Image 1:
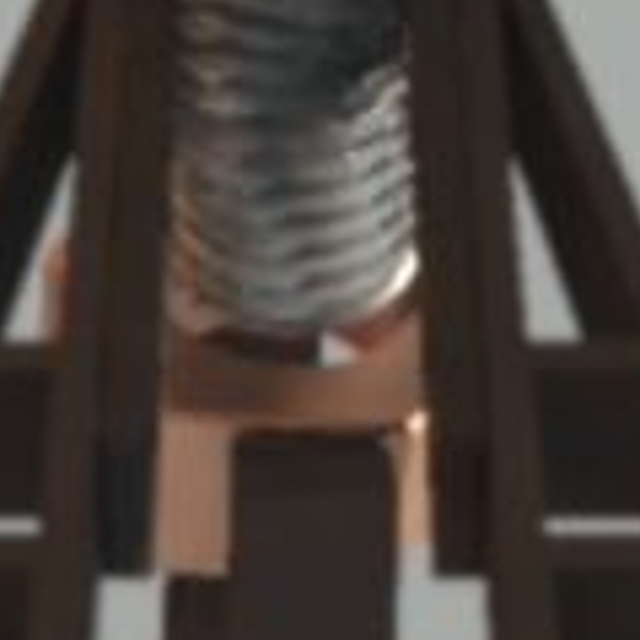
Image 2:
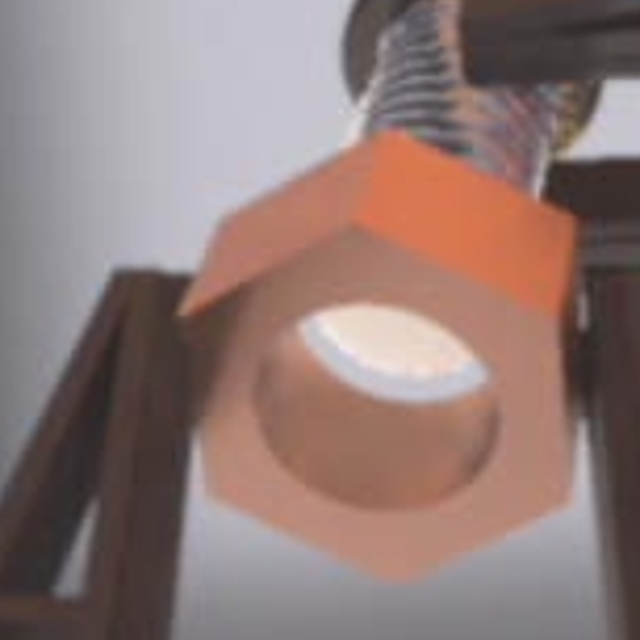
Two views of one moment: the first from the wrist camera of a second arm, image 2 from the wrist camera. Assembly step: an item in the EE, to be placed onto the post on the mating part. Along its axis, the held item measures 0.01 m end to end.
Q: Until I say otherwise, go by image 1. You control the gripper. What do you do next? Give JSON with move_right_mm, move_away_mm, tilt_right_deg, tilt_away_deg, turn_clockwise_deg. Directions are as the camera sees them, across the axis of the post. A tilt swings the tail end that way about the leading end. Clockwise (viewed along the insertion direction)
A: {"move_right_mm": 0.1, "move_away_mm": 0.0, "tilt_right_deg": 5, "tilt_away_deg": 2, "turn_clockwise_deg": 0}
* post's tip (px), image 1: (289, 248)
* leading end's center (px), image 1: (287, 264)
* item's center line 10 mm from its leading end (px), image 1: (269, 415)
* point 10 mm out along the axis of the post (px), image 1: (289, 396)
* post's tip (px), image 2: (408, 294)
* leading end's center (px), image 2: (405, 304)
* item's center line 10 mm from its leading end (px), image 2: (376, 409)
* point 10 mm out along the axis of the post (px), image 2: (375, 411)
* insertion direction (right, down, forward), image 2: [0.18, -0.60, 0.78]
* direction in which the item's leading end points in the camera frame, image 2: [0.16, -0.53, 0.84]
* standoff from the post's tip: 1.0 mm
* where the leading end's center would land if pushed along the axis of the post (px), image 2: (408, 293)
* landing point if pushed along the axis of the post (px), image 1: (287, 248)
